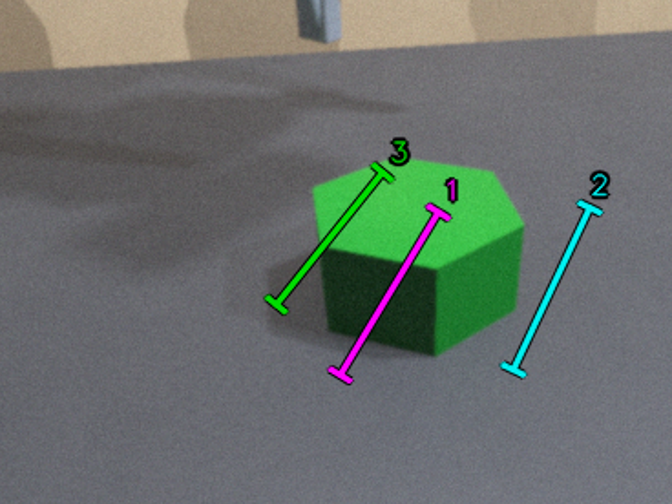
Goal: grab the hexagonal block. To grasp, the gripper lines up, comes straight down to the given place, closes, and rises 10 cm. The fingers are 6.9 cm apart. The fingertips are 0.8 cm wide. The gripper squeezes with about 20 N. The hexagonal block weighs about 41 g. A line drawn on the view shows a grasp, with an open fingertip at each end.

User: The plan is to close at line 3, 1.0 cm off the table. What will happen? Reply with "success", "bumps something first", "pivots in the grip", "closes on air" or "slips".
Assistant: slips
